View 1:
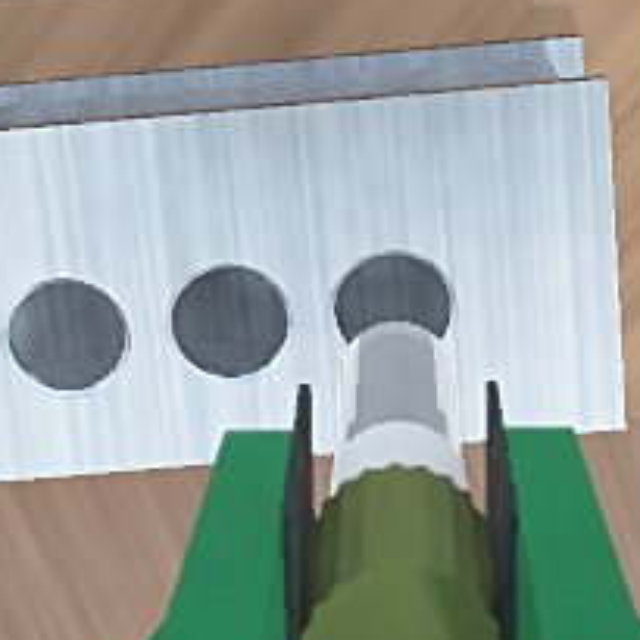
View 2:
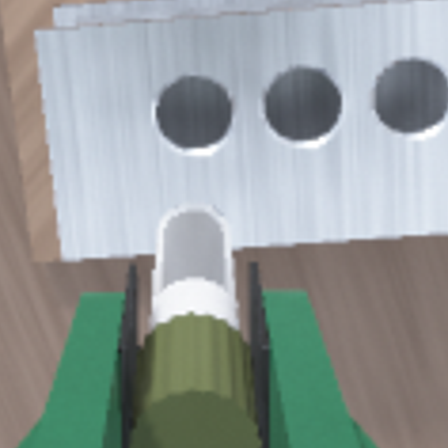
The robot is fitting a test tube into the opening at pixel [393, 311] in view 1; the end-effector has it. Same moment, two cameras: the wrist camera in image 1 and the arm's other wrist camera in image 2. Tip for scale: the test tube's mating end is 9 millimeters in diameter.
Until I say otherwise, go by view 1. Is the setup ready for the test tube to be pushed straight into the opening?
No. Tilt the test tube's back end 2.3 degrees further from the camera, pivoting on its tip. Shift the test tube 6.5 mm further from the camera. Then push it straight in.
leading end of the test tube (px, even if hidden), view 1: (396, 370)
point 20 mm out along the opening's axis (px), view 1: (397, 396)
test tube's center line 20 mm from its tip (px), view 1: (398, 476)
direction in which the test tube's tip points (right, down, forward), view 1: [0.00, -0.22, 0.97]
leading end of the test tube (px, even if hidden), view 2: (193, 233)
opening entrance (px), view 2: (194, 115)
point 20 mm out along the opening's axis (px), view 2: (192, 157)
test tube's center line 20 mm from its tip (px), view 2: (194, 312)
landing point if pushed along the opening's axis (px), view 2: (196, 157)
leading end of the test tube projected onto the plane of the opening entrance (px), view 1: (390, 248)
